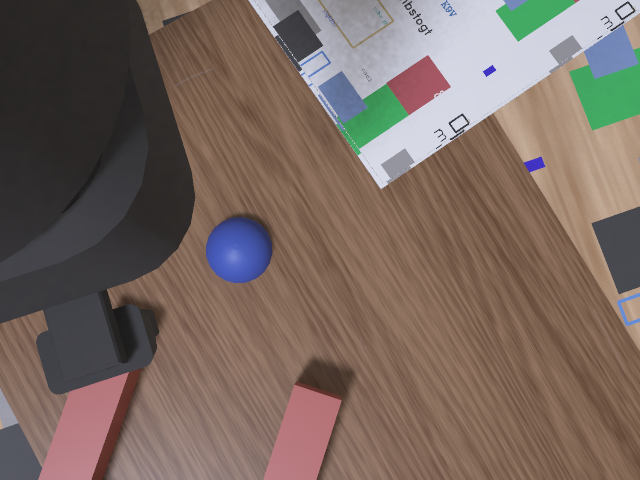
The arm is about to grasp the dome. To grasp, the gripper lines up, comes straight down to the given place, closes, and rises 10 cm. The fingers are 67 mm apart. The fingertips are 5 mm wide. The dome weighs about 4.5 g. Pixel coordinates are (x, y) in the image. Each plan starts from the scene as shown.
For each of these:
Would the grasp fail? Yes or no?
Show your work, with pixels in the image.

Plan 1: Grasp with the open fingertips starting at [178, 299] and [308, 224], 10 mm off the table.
Way in: clear.
The fingers overlap it by 5 mm from their tips.
They meet a corner or a slope.
That's too steep for friction to hold.
Answer: Yes

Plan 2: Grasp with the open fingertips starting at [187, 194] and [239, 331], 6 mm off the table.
Way in: clear.
The fingers overlap it by 6 mm from their tips.
They meet a corner or a slope.
That's too steep for friction to hold.
Answer: Yes
